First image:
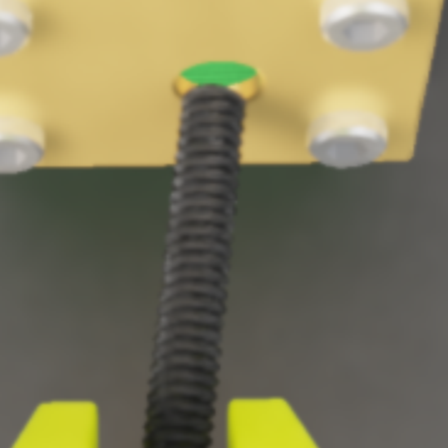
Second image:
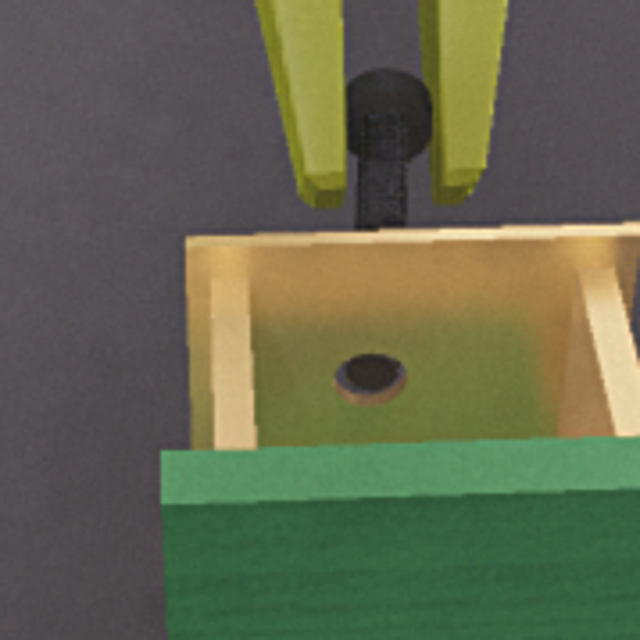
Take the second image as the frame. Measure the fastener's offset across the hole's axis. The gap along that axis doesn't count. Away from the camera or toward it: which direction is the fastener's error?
Away from the camera.
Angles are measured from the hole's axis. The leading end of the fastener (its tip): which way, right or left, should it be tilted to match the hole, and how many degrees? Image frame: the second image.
Right, 7°
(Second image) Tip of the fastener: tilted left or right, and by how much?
Left by 7°
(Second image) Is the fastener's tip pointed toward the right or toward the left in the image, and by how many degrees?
Toward the left, 7°
